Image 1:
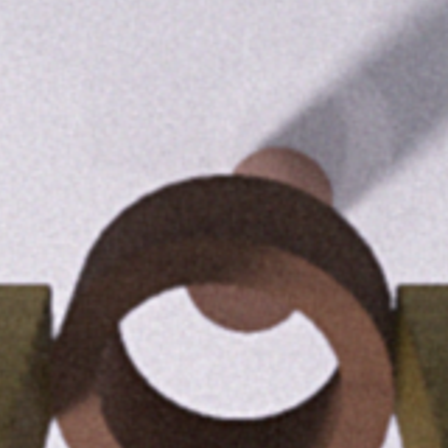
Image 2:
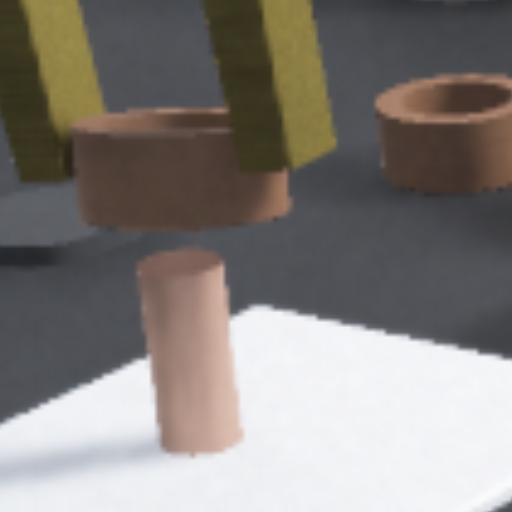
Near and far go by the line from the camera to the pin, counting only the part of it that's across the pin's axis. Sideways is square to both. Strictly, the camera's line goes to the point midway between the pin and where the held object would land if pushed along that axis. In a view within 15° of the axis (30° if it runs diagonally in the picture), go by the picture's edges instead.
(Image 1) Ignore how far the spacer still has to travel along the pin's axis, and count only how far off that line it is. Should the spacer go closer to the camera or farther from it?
Closer
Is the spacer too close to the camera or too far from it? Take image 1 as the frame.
Too far
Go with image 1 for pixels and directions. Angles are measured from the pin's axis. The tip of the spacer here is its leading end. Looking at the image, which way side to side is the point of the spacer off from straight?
Left
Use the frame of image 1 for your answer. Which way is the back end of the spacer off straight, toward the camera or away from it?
Away from the camera, by 8°.
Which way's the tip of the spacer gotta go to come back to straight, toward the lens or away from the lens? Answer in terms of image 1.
Away
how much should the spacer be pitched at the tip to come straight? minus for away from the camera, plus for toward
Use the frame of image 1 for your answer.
-8°
